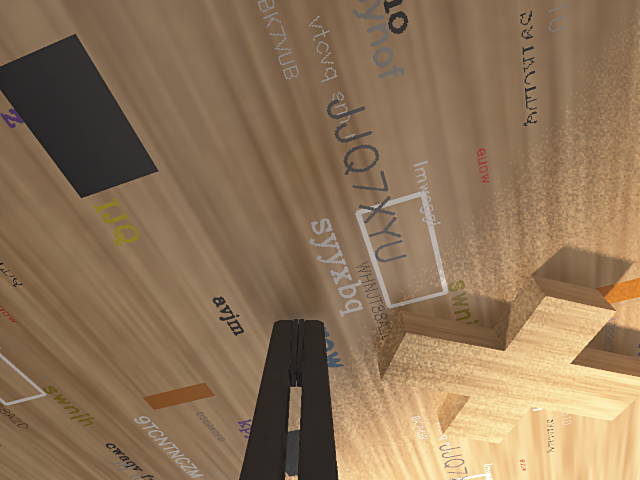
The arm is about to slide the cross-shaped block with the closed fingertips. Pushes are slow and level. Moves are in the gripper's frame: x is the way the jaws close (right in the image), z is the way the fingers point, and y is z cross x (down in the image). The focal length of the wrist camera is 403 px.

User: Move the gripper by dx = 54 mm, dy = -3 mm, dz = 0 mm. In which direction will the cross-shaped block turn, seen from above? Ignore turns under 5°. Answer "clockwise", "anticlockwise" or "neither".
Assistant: clockwise
